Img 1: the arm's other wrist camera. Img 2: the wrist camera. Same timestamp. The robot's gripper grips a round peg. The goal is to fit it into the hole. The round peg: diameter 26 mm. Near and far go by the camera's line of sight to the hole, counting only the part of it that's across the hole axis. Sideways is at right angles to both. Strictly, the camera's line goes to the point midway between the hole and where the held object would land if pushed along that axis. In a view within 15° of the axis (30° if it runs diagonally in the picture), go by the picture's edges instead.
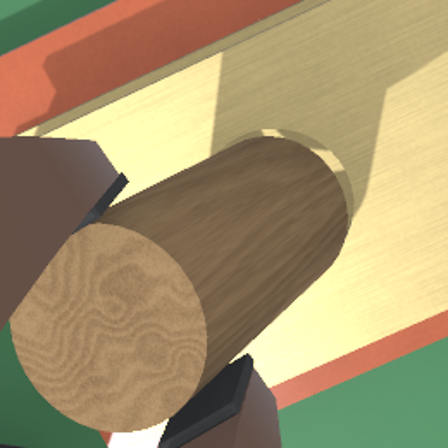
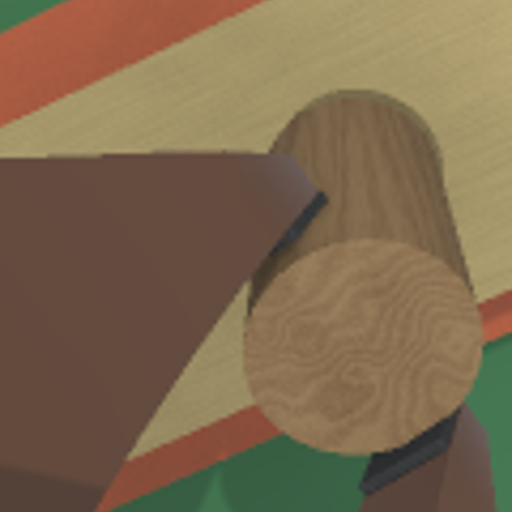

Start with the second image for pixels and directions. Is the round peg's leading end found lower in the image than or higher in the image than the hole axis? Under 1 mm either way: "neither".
neither
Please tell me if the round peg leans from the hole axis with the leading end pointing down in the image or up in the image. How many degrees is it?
4° up
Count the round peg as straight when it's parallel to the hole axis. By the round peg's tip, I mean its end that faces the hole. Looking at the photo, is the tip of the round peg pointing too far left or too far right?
It's pointing too far left.
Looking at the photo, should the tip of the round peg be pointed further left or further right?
It should be pointed further right.
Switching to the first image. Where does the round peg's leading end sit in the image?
(272, 213)
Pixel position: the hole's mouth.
(276, 204)
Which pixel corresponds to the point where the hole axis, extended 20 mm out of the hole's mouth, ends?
(260, 245)
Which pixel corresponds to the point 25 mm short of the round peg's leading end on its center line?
(210, 256)
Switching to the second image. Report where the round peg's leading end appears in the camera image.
(352, 180)
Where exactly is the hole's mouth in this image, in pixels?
(359, 171)
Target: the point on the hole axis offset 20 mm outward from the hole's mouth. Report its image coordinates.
(328, 210)
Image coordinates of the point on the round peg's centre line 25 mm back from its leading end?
(357, 244)
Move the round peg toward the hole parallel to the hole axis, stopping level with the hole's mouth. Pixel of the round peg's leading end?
(359, 171)
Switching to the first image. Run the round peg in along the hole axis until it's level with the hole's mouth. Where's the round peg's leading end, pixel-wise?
(276, 203)
